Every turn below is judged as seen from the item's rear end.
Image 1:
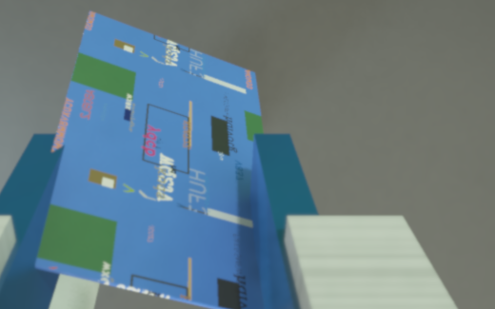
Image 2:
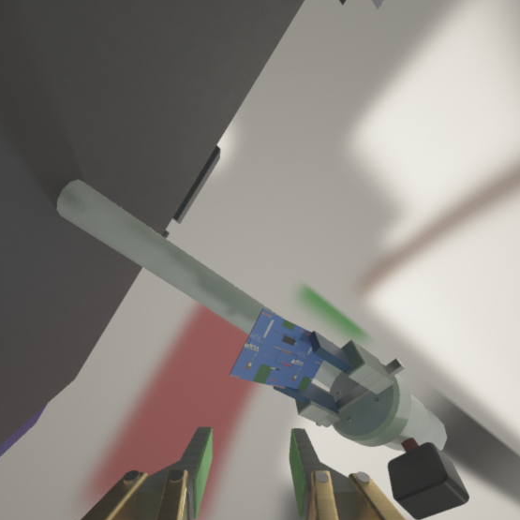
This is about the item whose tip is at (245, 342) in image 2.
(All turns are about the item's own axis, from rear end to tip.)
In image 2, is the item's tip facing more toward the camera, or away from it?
toward
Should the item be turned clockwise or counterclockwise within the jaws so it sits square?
counterclockwise
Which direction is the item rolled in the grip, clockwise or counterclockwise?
clockwise
